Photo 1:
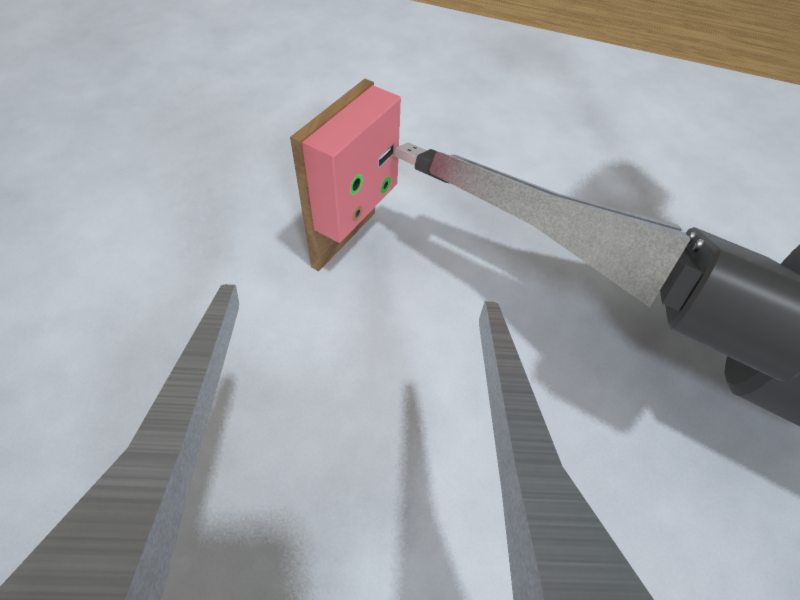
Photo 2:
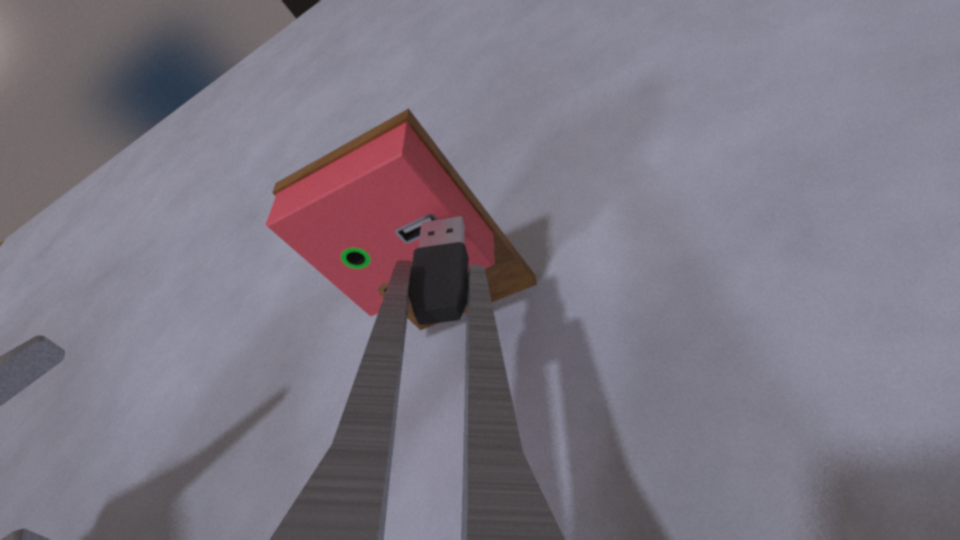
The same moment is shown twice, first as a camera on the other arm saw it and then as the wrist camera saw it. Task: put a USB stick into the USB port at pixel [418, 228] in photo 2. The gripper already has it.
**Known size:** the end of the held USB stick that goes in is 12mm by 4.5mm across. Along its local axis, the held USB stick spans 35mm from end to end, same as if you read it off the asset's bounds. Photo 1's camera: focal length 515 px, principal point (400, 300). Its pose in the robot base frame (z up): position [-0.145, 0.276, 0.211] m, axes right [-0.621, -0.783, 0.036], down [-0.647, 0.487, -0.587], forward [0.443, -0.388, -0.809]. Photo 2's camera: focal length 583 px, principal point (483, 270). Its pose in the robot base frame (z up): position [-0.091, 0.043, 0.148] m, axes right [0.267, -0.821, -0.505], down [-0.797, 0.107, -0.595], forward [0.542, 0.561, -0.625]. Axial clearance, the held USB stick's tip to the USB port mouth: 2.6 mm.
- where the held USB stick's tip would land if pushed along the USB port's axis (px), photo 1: (396, 147)
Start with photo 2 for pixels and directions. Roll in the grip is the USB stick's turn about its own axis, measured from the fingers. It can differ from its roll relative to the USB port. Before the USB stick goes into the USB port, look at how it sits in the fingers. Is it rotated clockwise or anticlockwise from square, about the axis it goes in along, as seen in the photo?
It's rotated anticlockwise from square.
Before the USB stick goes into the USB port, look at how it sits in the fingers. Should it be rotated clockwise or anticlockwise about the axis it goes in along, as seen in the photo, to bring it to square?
It should be rotated clockwise.
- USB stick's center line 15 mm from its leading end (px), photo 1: (427, 160)
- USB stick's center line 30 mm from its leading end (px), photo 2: (438, 302)
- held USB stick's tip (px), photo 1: (400, 149)
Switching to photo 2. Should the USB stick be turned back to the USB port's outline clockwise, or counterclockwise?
counterclockwise
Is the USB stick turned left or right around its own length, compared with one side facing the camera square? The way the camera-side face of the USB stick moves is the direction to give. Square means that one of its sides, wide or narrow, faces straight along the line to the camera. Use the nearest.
left
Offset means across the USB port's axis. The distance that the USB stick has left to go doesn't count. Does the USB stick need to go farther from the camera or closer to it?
Farther from the camera, by 4.8 mm.
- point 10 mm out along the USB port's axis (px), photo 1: (404, 163)
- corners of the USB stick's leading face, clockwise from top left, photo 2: (421, 221), (461, 215), (465, 227), (425, 233)
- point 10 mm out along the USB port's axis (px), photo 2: (416, 252)
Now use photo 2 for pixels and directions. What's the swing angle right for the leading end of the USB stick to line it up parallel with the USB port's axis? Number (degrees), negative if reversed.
-1
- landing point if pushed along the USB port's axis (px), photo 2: (443, 218)
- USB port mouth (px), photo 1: (386, 155)
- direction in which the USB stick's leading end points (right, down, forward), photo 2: [0.00, -0.72, 0.70]
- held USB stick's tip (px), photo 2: (443, 224)
